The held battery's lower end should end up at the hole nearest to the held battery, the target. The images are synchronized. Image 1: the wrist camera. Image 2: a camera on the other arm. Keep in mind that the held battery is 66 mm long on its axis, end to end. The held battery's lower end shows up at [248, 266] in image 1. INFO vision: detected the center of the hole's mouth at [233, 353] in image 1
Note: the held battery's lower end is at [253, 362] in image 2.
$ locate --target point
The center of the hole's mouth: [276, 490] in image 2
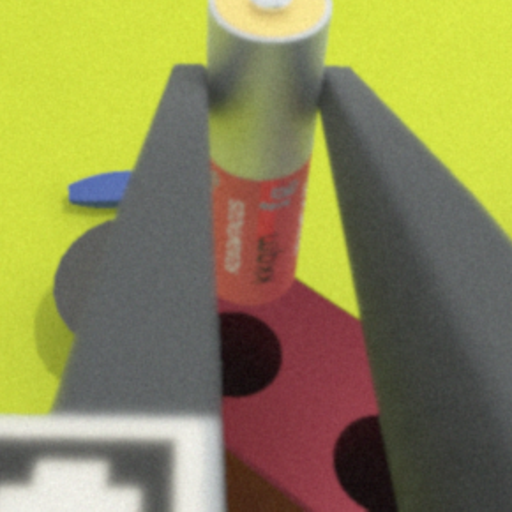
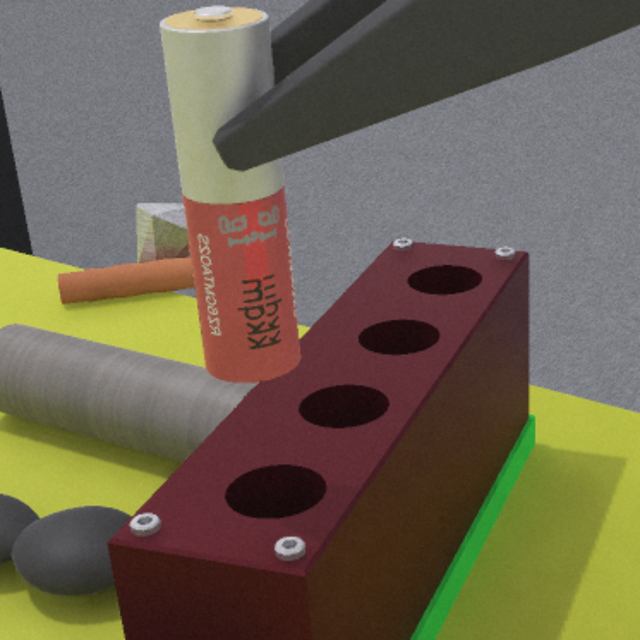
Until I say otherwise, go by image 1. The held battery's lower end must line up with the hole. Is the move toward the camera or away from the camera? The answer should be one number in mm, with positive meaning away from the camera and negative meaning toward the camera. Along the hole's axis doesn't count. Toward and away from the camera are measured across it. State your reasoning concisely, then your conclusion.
Image 1: lower end at [248, 266], hole at [233, 353]
Image 2: lower end at [253, 362], hole at [276, 490]
Let g be the gap along the axis, d the offset away from image 1's camera, and s the offset to the right in image 1
s ≈ 1.5 mm
In image 1 it looks 16.2 mm out along the axis: 0.53 g + 0.85 d - 0.01 s = 16.2
In image 2 it looks 24.9 mm out along the axis: 0.85 g - 0.06 d + 0.52 s = 24.9
Solving: g = 28.5 mm, d = 1.3 mm
So: -1.3
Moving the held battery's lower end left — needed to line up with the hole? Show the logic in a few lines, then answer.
Lower end at [248, 266], hole at [233, 353]
Gap along the axis ≈ 28.5 mm
Pushed straight in, it lands at [241, 347]
Its miss has a component of 7.1 px right
Scale that way ≈ 4.78 px/mm
Offset = 7.1 / 4.78 = 1.5 mm
So: Yes
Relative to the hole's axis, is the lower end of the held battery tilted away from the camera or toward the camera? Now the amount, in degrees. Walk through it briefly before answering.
If it were straight, the held battery would be seen about 37° from end-on
It's seen about 37° from end-on
Its rear end leans 37 - 37 = 0°
So: 0 degrees
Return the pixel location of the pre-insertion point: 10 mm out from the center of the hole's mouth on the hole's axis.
[235, 326]
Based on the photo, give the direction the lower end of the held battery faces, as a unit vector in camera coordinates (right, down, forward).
[-0.01, 0.74, 0.68]
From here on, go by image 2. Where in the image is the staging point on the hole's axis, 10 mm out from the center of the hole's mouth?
[271, 448]
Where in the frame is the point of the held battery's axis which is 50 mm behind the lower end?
[224, 105]
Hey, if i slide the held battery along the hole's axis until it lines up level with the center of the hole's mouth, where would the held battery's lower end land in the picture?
[267, 488]
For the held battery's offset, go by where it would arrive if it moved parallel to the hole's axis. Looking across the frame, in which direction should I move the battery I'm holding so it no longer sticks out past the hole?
To the right.
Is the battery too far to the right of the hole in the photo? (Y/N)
N
